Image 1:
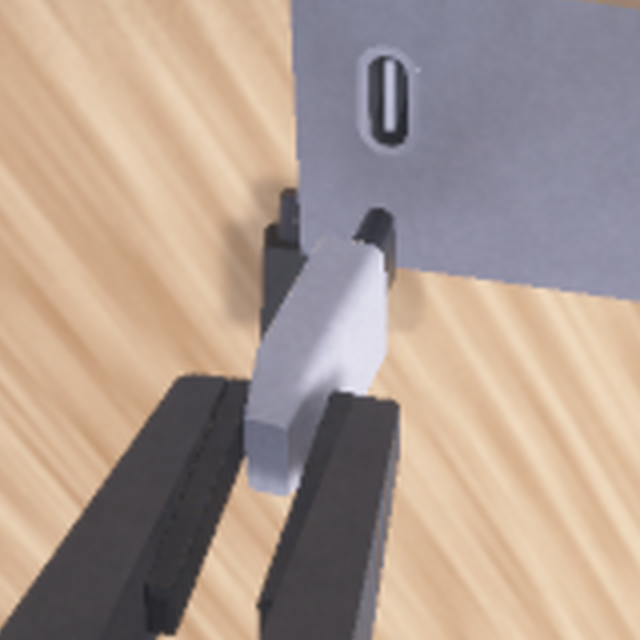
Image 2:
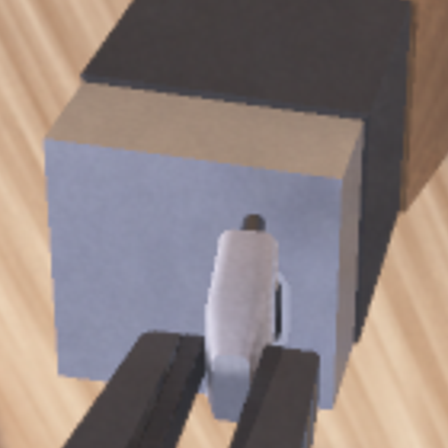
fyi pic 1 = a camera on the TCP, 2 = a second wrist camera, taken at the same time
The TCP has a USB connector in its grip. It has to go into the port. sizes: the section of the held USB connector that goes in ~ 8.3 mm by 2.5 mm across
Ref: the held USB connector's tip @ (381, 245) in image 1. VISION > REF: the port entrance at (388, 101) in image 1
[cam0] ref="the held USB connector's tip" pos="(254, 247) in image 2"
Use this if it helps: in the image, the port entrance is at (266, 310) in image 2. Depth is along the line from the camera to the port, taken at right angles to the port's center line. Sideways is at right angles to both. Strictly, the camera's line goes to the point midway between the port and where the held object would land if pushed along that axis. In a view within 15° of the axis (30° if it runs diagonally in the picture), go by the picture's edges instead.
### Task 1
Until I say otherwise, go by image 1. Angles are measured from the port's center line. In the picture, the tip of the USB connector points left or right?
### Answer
right

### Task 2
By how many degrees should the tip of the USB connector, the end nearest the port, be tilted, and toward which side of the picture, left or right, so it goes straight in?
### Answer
6.7° to the left

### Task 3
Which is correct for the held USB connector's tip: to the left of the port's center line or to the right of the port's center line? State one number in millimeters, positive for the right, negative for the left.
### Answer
3.2

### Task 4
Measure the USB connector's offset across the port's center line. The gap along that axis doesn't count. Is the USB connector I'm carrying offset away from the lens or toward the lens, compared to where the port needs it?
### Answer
It's offset away from the lens.

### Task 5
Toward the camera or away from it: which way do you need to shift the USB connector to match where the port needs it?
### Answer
Toward

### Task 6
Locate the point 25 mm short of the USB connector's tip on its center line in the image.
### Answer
(277, 439)

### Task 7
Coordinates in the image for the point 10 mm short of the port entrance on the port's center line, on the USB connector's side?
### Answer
(363, 174)

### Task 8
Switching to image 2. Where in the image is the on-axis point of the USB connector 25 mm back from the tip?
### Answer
(232, 375)

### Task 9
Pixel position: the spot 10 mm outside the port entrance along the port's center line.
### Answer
(248, 356)

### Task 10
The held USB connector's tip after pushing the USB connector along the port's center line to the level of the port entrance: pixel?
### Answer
(264, 224)

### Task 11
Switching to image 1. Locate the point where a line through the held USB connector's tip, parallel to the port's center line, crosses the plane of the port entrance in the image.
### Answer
(394, 206)

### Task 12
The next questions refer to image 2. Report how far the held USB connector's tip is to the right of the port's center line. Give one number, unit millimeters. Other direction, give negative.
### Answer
-3.7

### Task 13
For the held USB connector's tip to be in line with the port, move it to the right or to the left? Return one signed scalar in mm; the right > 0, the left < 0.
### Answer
3.7
